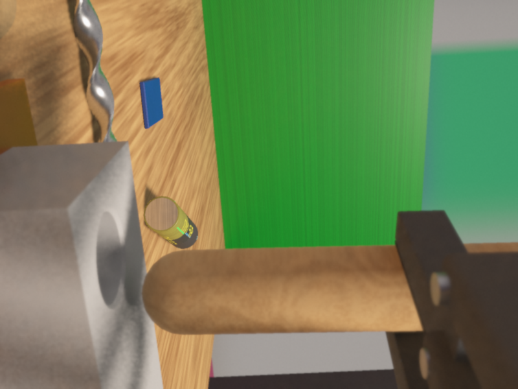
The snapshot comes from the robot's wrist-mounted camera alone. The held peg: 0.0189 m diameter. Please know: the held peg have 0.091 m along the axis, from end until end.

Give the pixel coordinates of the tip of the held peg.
(143, 292)
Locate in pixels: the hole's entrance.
(112, 257)
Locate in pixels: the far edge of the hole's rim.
(124, 258)
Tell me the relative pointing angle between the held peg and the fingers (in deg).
90 degrees
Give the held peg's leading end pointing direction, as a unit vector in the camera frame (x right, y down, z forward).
[-1.00, 0.03, 0.03]
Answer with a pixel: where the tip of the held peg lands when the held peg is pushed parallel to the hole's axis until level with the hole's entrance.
(129, 293)
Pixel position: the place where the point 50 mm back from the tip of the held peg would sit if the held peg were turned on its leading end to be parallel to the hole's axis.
(365, 281)
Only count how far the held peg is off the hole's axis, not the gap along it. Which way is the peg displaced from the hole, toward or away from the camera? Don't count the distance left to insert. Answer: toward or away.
away
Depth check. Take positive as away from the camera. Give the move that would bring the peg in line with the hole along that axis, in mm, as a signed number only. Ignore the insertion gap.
-13.2
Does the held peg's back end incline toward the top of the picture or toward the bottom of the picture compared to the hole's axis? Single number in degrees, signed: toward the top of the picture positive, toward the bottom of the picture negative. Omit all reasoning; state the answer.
-2
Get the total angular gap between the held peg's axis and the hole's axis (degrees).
2 degrees
